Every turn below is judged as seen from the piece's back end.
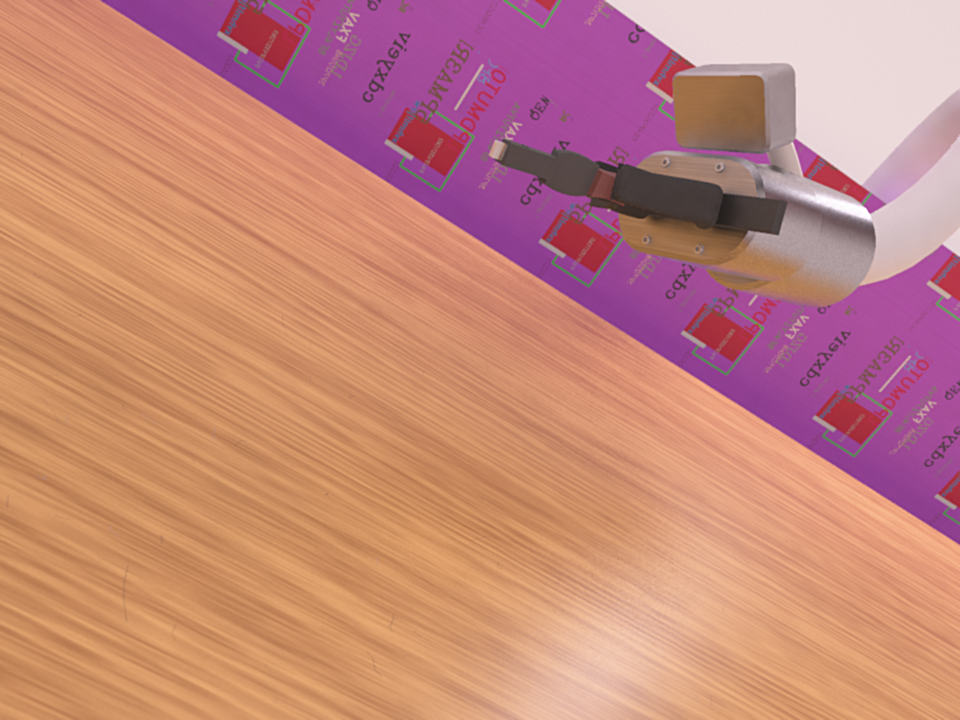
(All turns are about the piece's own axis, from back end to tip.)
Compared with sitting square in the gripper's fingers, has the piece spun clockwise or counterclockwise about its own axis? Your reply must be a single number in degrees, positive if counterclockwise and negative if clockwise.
17
